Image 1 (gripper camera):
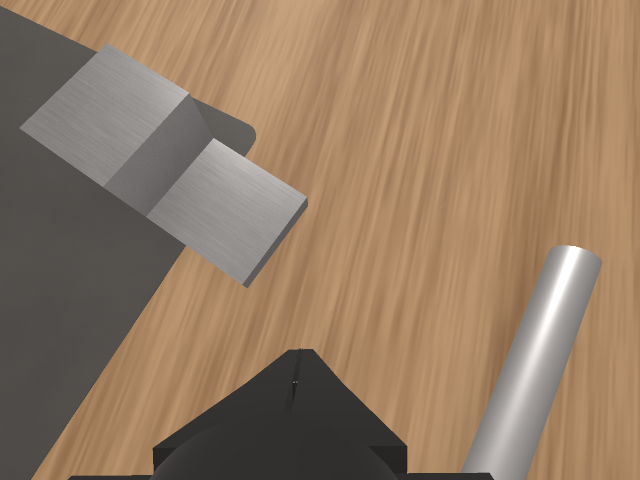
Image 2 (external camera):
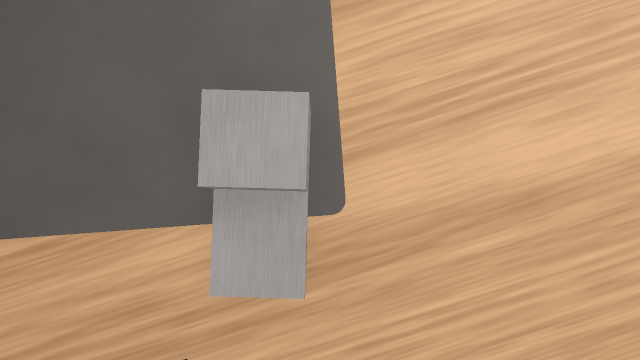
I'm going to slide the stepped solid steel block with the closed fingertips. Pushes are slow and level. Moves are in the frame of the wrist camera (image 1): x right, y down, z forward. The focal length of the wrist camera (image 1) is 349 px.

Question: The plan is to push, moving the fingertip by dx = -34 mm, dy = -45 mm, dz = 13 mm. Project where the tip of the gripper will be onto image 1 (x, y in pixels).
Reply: (233, 264)

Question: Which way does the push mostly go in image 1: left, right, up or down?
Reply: up

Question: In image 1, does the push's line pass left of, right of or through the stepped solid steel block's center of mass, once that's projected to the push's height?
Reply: Through it

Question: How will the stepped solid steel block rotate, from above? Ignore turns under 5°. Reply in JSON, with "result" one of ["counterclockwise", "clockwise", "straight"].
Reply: {"result": "straight"}

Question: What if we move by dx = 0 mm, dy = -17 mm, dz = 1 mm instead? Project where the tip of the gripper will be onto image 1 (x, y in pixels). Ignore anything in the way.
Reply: (301, 329)

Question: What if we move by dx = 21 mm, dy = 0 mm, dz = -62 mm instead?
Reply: (364, 449)
